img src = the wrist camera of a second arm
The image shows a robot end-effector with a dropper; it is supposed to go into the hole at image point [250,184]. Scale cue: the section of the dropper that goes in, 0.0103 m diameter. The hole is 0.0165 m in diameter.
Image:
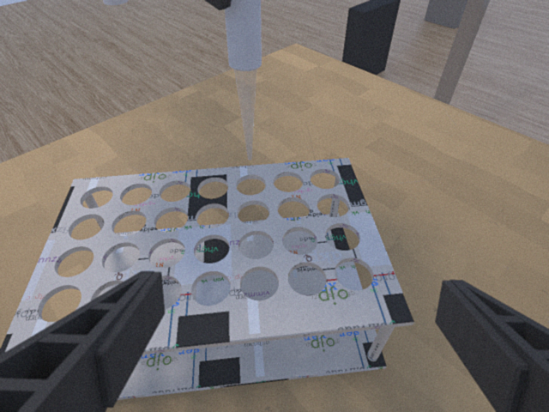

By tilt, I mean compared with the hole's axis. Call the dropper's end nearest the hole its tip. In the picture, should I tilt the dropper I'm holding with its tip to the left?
No
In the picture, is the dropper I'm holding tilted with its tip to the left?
Yes
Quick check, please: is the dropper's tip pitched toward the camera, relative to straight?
Yes
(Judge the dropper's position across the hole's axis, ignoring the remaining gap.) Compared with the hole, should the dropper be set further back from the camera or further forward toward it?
Further forward
